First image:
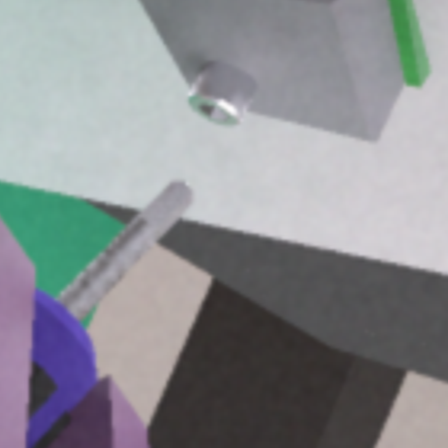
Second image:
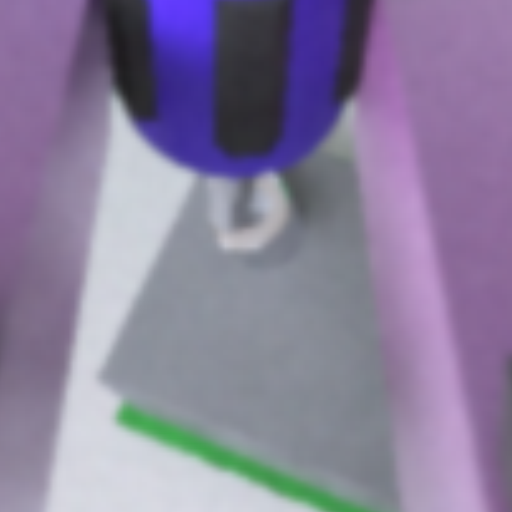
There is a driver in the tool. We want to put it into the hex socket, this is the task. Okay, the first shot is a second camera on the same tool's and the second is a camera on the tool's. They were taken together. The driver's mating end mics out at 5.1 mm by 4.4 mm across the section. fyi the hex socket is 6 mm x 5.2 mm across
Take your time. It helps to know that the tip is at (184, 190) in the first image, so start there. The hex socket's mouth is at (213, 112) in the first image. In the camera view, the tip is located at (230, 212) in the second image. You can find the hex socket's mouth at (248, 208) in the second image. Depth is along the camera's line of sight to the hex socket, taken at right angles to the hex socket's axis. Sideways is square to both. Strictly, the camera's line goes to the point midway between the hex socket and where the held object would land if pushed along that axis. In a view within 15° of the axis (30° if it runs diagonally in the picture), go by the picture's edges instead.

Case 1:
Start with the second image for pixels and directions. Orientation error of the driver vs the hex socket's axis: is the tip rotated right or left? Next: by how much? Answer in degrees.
15° left
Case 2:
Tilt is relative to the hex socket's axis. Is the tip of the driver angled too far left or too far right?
Too far left
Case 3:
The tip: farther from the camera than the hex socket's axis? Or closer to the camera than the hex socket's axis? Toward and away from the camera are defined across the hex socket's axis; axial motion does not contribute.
Closer
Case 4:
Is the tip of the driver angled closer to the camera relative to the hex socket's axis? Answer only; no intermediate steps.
No
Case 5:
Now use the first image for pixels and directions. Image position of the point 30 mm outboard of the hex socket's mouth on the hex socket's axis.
(139, 263)
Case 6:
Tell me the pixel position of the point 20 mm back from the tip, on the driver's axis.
(105, 271)
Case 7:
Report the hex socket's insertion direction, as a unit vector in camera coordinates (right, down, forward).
[0.44, -0.89, 0.11]
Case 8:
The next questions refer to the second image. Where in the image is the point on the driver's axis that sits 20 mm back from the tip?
(232, 136)
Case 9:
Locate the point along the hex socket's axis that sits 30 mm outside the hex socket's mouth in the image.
(149, 98)
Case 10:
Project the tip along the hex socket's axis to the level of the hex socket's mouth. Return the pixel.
(285, 271)
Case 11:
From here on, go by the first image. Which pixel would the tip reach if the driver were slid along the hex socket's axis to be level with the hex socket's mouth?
(230, 96)
